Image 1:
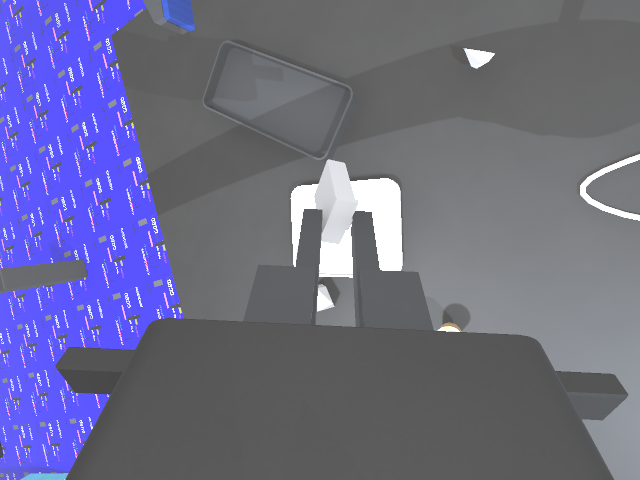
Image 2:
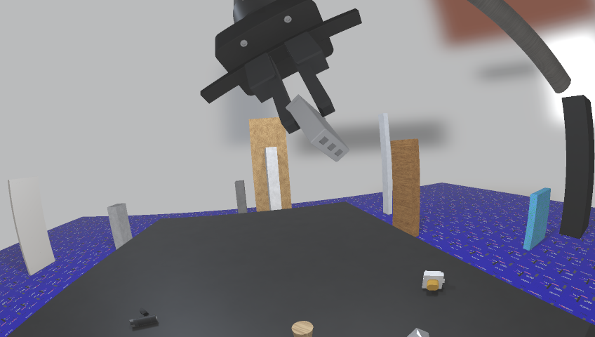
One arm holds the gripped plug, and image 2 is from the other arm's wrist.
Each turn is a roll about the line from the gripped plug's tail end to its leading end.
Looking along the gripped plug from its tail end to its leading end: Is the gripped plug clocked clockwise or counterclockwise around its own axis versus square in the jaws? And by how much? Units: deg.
16 degrees clockwise
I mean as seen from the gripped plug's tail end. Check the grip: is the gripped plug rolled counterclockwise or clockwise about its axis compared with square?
Clockwise
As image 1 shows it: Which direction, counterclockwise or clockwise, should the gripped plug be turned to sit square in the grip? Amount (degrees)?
16 degrees counterclockwise
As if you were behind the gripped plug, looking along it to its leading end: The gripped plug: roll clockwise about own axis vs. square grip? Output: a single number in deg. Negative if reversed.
16
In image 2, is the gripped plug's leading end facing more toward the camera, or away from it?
Toward
